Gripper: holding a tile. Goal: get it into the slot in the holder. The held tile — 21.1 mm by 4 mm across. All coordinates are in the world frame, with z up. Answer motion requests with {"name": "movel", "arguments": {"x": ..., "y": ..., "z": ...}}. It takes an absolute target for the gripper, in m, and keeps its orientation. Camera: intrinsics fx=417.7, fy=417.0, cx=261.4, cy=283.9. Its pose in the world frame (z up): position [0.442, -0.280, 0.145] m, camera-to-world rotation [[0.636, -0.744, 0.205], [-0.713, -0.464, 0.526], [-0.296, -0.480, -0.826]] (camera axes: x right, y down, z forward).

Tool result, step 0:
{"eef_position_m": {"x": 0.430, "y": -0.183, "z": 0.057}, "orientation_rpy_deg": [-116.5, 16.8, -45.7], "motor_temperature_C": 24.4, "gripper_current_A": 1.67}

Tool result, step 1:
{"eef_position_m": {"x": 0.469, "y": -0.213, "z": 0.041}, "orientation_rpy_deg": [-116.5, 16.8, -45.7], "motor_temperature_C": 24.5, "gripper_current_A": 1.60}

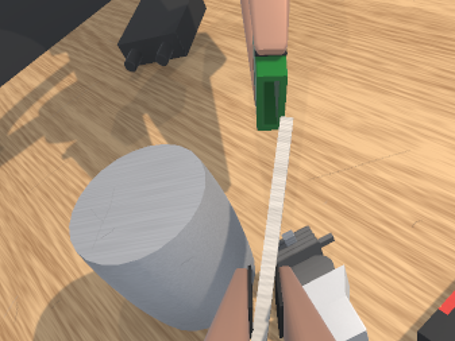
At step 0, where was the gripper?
{"x": 0.430, "y": -0.183, "z": 0.057}
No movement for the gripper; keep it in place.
{"name": "movel", "arguments": {"x": 0.469, "y": -0.213, "z": 0.041}}
